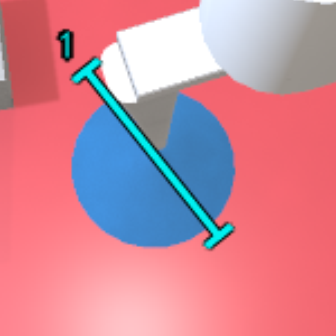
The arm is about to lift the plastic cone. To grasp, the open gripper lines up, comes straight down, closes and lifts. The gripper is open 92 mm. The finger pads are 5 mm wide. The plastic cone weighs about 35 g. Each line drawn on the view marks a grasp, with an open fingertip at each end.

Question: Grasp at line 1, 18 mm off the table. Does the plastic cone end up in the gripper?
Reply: No
